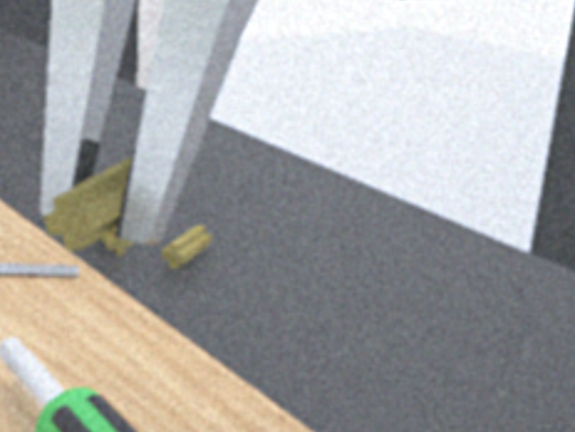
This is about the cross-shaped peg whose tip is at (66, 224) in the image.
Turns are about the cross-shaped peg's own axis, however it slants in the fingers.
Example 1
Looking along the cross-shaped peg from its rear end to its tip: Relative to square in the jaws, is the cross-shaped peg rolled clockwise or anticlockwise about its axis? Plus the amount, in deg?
15° clockwise
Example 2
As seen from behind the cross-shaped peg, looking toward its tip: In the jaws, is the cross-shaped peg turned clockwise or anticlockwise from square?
Clockwise
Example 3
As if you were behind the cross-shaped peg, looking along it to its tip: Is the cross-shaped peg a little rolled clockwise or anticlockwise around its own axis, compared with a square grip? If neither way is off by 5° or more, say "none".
Clockwise
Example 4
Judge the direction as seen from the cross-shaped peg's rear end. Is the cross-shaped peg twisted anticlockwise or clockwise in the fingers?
Clockwise
